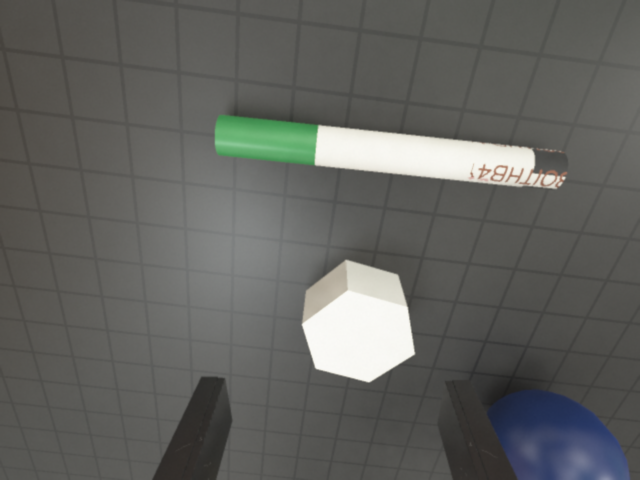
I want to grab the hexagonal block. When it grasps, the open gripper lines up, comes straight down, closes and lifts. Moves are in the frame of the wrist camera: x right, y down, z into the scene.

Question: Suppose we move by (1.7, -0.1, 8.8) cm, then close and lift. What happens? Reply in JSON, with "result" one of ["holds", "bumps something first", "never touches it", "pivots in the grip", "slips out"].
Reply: {"result": "holds"}

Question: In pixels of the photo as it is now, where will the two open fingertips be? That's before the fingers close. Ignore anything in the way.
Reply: (299, 330) and (420, 331)

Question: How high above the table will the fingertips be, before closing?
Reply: 0.3 cm

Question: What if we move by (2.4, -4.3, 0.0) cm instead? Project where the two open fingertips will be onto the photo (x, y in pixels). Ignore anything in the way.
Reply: (305, 260) and (518, 261)

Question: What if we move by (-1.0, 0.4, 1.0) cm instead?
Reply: (206, 399) and (400, 402)

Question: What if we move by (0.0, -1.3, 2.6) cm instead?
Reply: (246, 334) and (418, 336)
